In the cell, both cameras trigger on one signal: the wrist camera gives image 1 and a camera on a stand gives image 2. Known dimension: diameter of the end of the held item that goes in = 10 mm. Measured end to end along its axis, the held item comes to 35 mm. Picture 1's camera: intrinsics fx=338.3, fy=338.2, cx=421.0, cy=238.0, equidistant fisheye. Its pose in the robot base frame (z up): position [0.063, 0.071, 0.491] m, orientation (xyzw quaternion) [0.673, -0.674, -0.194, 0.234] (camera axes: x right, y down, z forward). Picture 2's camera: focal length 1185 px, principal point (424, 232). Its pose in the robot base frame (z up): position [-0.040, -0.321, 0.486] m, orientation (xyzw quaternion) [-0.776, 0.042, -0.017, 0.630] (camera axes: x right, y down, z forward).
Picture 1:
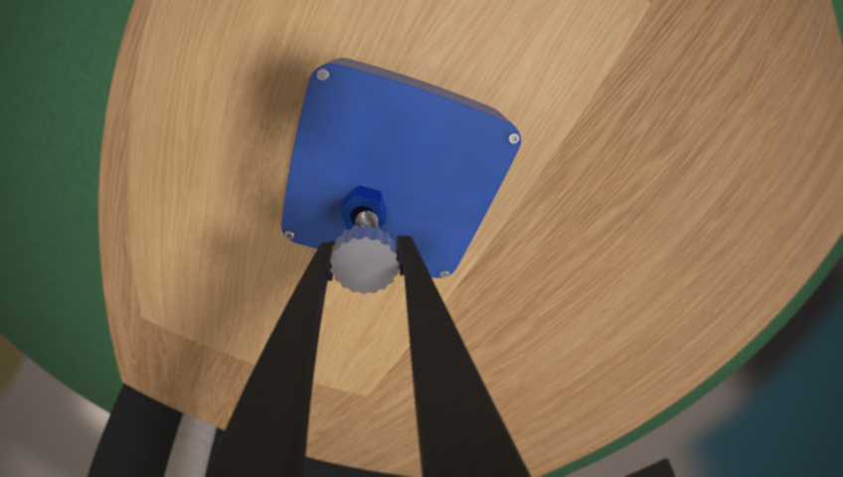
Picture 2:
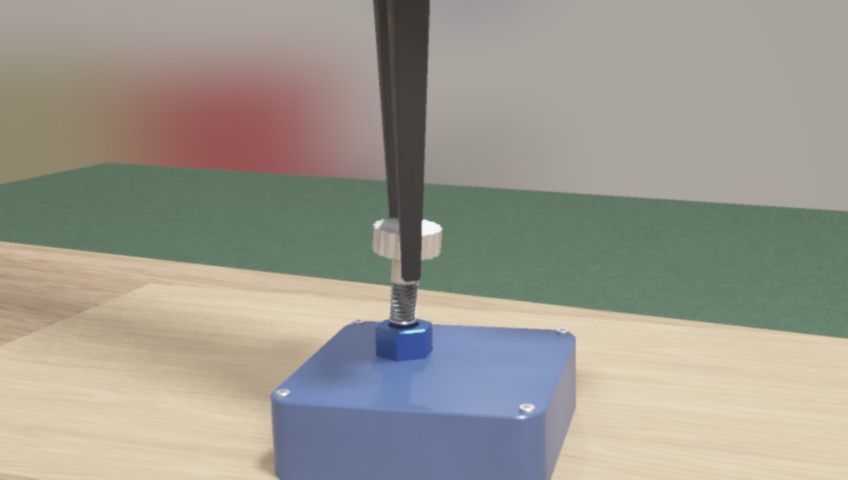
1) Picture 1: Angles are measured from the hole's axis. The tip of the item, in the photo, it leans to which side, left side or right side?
left

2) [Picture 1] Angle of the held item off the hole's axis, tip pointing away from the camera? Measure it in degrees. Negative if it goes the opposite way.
5

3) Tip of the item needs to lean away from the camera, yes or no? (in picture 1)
No
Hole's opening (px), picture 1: (362, 217)
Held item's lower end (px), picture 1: (367, 220)
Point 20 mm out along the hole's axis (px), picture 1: (358, 244)
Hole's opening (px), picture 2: (403, 324)
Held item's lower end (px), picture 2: (402, 320)
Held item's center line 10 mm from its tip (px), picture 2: (403, 293)
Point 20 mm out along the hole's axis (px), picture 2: (402, 270)
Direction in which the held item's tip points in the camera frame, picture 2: [-0.06, 0.96, 0.26]
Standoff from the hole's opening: 2.2 mm
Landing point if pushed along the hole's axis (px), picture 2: (402, 326)
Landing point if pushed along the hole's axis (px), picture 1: (367, 218)

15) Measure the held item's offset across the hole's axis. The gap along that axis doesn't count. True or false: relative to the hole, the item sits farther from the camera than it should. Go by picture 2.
False

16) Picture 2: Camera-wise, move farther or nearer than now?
Farther

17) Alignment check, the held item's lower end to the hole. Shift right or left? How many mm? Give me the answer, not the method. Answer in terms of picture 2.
0.4 mm right

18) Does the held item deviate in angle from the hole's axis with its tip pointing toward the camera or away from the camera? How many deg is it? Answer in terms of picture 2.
3° away

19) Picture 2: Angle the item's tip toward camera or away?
toward
